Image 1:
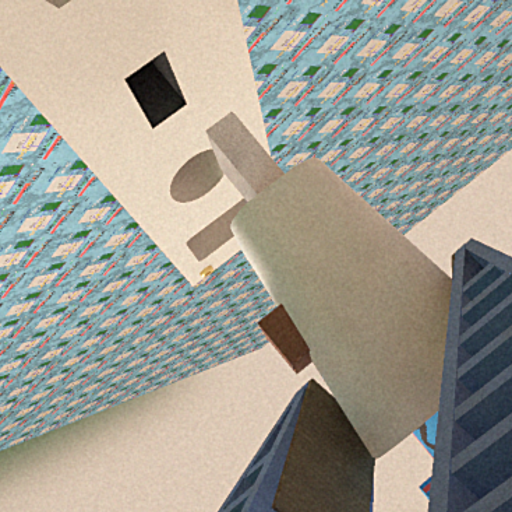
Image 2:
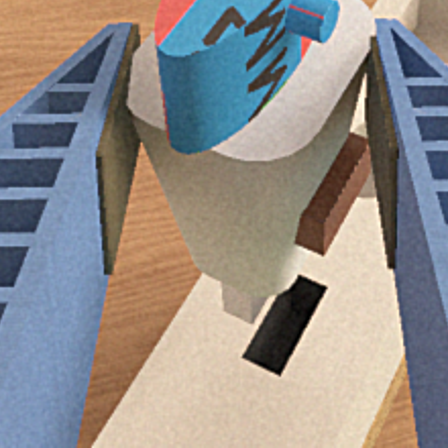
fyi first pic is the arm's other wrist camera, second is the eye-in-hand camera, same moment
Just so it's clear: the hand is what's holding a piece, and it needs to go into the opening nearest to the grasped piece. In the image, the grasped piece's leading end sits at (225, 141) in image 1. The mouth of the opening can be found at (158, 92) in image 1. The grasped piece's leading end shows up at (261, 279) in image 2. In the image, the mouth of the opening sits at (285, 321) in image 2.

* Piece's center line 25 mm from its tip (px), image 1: (329, 266)
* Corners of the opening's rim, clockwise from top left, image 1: (124, 79), (164, 50), (187, 104), (152, 129)
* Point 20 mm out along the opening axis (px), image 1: (240, 191)
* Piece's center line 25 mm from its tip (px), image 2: (257, 182)
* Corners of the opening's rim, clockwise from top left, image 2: (291, 270), (328, 286), (280, 377), (240, 357)
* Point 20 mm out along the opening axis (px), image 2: (284, 251)
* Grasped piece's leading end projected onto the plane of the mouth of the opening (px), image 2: (263, 324)
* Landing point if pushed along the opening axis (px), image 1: (170, 75)
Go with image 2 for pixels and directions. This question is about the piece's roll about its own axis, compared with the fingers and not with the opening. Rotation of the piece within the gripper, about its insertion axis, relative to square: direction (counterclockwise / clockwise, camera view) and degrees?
clockwise, 27.9°
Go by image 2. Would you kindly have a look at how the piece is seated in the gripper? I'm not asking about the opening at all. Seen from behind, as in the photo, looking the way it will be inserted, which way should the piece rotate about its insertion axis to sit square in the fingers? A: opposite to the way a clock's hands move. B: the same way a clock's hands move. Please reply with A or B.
A
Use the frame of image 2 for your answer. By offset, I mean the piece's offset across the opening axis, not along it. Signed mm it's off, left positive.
3.7 mm
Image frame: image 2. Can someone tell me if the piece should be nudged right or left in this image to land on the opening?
It should be nudged right.
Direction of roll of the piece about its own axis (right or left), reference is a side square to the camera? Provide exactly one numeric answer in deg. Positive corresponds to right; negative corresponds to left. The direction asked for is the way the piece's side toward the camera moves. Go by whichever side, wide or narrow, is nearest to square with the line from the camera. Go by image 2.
-30.4
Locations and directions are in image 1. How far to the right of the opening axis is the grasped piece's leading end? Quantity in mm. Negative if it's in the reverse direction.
3.3
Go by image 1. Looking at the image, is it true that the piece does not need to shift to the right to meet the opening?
Yes
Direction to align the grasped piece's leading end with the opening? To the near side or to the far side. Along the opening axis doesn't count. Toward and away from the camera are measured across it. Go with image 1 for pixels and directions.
Far side
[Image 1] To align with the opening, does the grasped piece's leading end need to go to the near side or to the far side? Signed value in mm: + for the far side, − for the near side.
1.8
